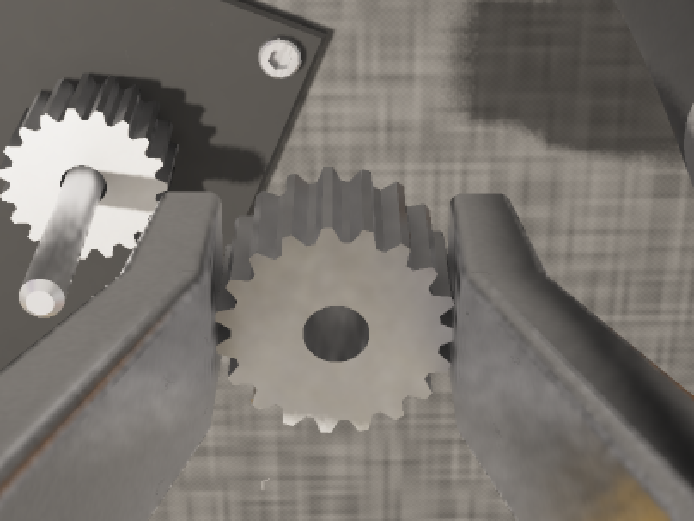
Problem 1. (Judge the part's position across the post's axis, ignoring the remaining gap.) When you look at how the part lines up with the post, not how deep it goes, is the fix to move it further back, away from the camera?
Yes
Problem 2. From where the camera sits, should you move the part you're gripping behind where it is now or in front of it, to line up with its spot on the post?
Behind
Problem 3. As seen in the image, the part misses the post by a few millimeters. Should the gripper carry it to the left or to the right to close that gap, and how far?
To the left, 33 mm
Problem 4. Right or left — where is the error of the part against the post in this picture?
Right
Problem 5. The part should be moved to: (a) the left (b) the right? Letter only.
a
